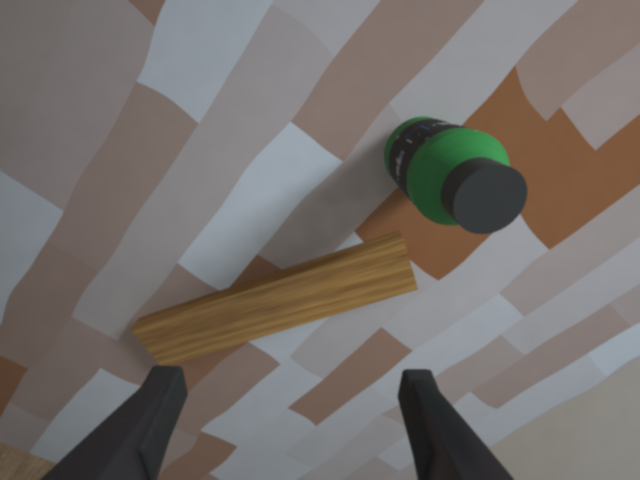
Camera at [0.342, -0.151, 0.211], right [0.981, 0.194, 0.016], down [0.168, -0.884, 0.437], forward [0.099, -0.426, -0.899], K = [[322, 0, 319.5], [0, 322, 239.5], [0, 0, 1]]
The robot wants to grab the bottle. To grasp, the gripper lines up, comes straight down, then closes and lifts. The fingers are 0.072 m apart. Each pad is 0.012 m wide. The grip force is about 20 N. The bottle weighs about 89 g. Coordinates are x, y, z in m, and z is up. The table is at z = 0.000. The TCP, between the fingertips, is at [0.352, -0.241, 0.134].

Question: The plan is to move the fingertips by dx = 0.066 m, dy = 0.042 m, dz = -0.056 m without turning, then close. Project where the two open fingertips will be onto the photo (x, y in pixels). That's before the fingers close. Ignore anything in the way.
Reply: [379, 232] and [534, 236]

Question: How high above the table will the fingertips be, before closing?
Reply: 0.079 m

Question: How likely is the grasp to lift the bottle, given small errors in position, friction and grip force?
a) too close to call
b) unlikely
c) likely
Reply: b

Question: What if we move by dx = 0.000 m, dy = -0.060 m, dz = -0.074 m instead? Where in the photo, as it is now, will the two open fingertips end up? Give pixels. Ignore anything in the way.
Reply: [227, 349] and [342, 351]

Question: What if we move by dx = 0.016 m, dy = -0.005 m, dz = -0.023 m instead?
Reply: [246, 347] and [420, 350]
